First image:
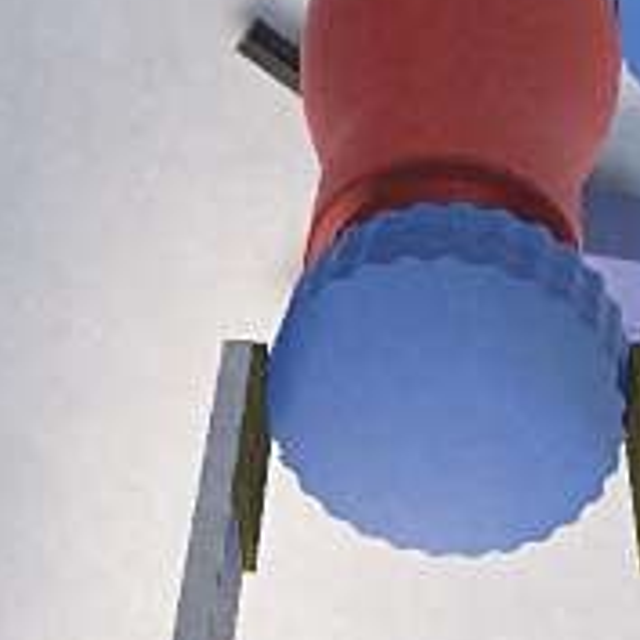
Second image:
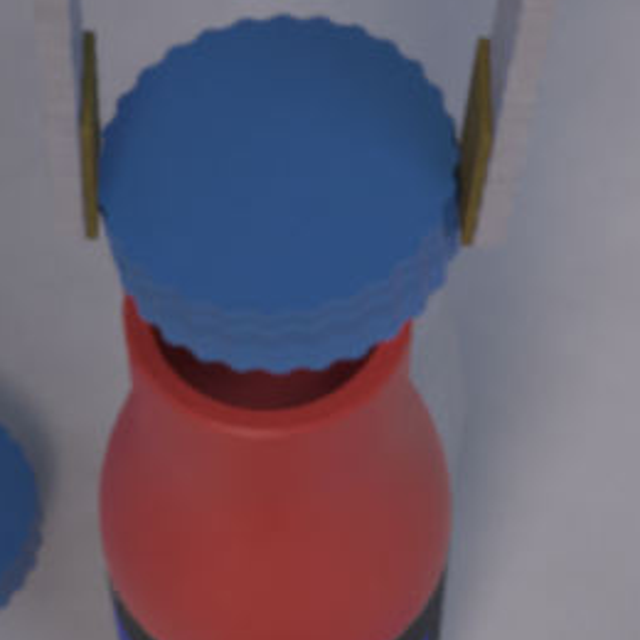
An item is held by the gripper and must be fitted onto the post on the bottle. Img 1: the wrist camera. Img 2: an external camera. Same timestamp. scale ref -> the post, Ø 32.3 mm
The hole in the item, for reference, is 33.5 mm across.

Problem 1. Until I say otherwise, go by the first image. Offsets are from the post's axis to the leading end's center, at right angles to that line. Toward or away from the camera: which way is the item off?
Toward the camera

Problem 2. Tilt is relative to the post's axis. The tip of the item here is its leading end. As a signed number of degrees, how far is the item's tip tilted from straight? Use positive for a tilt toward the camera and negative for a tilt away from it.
-3°

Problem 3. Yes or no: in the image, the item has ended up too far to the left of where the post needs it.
No

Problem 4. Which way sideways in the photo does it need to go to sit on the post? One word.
left

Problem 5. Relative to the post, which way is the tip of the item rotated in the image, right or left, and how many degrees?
Right, 5 degrees

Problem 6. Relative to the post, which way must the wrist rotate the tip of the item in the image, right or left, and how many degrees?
Left, 5 degrees

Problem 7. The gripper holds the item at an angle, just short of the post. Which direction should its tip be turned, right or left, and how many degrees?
Left, 5 degrees
